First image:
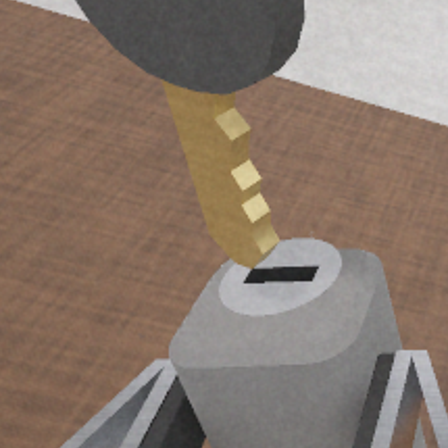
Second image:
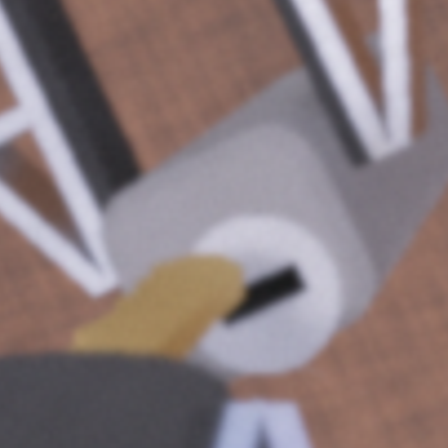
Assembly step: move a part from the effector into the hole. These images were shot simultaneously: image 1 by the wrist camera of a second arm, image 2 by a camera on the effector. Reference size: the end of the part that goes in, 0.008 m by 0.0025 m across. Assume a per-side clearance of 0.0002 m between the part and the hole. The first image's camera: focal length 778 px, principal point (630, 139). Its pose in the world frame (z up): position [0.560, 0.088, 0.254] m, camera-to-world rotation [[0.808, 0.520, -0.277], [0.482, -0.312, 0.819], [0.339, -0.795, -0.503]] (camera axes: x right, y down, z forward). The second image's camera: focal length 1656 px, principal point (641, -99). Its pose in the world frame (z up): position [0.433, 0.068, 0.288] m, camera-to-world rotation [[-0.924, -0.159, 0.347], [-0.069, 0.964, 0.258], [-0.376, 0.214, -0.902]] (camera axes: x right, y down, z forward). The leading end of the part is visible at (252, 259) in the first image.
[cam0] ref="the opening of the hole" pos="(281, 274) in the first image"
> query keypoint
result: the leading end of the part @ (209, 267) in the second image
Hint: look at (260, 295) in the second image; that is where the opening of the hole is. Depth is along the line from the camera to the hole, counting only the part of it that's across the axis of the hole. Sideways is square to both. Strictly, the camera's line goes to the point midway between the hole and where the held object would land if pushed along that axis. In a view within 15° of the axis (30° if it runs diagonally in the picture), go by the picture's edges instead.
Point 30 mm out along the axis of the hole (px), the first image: (206, 50)
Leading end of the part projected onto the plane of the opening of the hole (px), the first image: (267, 303)
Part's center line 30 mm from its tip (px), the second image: (43, 420)
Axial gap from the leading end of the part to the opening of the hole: 7 mm
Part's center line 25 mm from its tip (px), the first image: (194, 56)
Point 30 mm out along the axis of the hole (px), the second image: (138, 435)
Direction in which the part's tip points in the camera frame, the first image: [-0.04, 0.85, 0.52]
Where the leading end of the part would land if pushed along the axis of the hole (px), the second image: (232, 244)
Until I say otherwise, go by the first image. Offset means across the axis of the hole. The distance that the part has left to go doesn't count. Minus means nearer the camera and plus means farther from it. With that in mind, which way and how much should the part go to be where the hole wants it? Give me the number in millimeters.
+4 mm
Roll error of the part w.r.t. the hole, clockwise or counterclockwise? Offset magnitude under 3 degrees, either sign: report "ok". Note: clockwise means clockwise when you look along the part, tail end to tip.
Clockwise
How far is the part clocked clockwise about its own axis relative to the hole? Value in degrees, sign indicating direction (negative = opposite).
25
